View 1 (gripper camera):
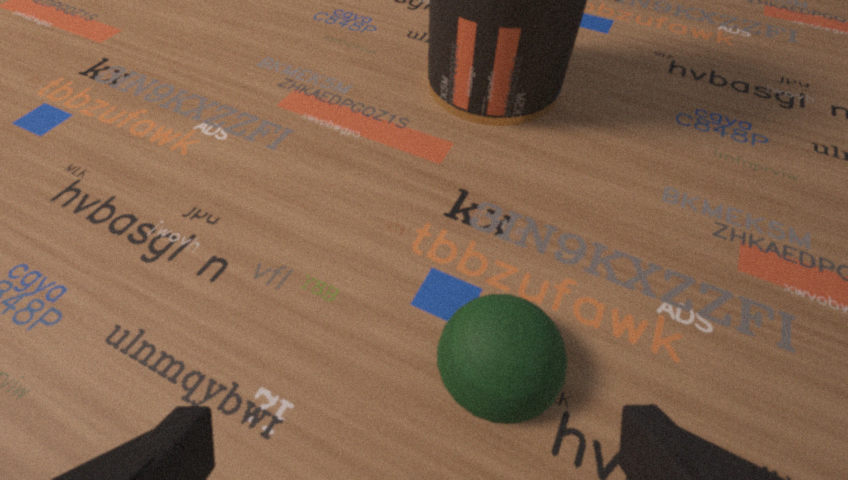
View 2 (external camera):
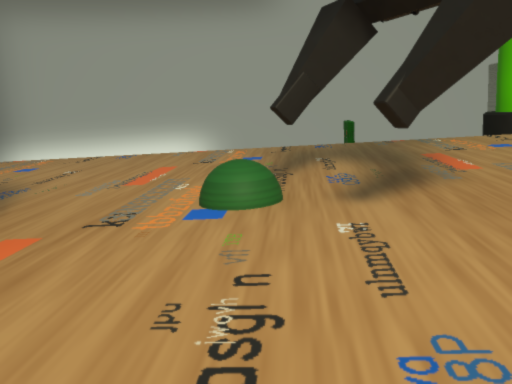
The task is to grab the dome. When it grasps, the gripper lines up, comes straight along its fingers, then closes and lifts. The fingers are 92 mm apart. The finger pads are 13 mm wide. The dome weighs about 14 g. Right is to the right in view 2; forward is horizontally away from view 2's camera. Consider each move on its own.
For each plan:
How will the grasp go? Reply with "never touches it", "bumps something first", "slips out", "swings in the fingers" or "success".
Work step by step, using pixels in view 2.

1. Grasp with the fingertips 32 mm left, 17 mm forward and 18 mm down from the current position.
Open fingertips: (232, 147) and (301, 159)
Their height above the table: 25 mm
Way in: clear.
Between the pads: nothing. They close 4 mm short of it.
Answer: never touches it

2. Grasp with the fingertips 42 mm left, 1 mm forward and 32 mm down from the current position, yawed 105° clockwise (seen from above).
Open fingertips: (149, 194) and (330, 179)
Their height above the table: 10 mm
Way in: clear.
The fingers overlap it by 7 mm from their tips.
They meet a corner or a slope.
That's too steep for friction to hold.
Answer: slips out
